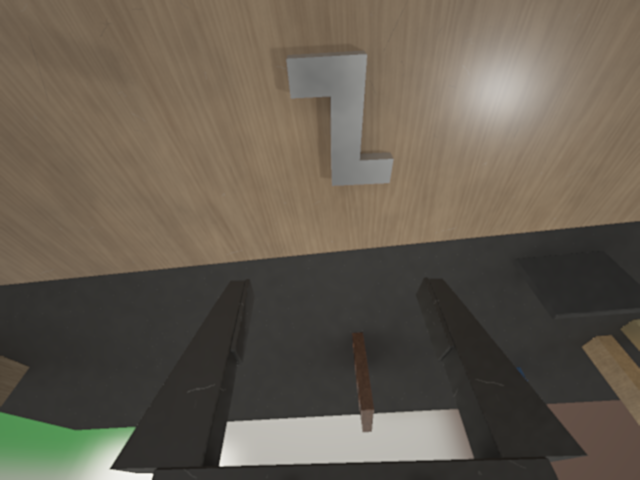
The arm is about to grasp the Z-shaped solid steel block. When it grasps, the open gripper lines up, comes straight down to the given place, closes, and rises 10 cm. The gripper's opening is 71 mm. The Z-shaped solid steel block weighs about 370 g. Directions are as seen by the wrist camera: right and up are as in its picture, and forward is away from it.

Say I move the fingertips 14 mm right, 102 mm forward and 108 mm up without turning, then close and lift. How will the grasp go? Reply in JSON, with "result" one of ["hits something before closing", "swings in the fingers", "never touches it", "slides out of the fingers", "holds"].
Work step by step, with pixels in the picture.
Open fingertips: [302, 131] and [389, 131]
Their height above the table: 8 mm
Way in: clear.
The fingers overlap it by 4 mm from their tips.
Width at the pads: 24 mm
Once gripped, the pads press on it head-on.
Weight: about 370 g
Center of mass: [345, 128], 2 mm horizontally from the middle of where it's gripped
The pads can hold that.
Answer: {"result": "holds"}

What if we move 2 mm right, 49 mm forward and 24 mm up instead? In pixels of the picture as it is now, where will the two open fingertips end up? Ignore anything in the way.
[277, 232] and [392, 232]
